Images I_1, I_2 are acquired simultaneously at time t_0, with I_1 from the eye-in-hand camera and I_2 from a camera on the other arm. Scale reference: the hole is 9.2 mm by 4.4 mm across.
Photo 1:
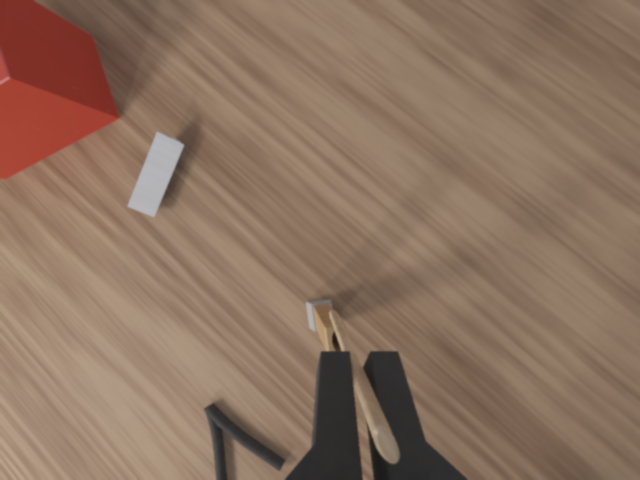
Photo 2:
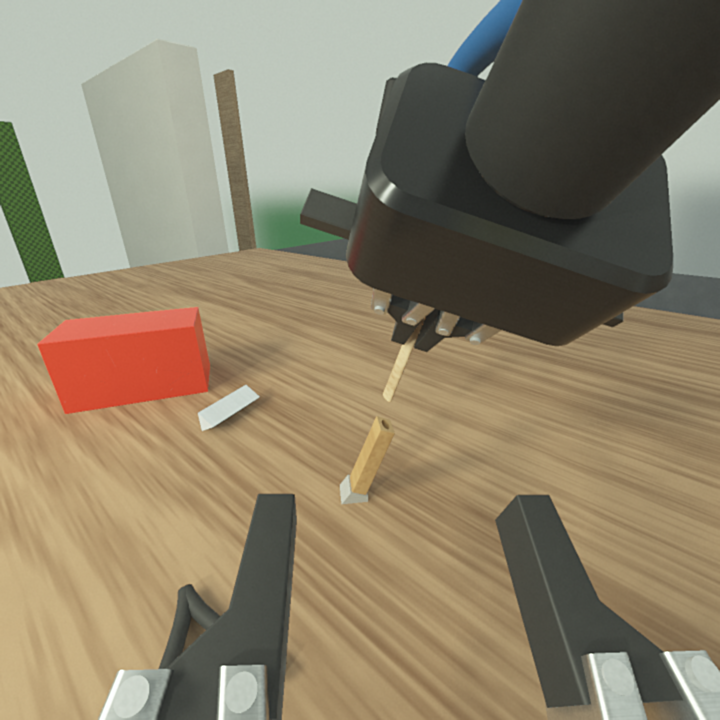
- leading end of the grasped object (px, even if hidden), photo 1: [335, 318]
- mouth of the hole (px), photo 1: [337, 341]
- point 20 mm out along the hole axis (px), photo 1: [347, 358]
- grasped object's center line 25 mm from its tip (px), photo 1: [345, 344]
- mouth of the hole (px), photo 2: [385, 424]
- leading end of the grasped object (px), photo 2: [386, 398]
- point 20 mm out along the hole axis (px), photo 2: [399, 393]
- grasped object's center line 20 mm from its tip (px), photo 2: [398, 368]
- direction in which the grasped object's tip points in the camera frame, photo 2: [-0.29, 0.85, 0.43]
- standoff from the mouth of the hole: 9.4 mm
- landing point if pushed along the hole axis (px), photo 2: [380, 412]
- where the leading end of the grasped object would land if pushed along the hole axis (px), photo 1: [331, 313]

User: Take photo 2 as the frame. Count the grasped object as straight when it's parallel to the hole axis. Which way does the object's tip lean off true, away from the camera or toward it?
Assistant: Away

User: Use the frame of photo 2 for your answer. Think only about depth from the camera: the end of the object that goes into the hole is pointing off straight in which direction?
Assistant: Away from the camera

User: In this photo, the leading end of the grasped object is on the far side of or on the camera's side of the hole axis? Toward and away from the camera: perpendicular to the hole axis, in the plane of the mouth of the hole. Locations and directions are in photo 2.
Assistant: far side

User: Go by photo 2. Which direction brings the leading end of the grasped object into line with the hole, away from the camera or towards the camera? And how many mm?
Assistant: 11.3 mm towards

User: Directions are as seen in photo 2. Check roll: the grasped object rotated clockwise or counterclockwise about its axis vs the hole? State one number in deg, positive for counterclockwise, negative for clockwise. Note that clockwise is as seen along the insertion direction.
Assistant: 20

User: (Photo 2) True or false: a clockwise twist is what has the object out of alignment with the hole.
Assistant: False

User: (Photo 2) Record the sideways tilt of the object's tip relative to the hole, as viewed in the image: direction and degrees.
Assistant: Right, 2°

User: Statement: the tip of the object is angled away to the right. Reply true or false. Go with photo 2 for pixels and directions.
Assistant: true

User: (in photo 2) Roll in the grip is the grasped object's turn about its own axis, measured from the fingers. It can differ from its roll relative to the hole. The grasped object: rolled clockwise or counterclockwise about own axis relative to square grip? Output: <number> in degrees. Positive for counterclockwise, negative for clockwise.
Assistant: 30
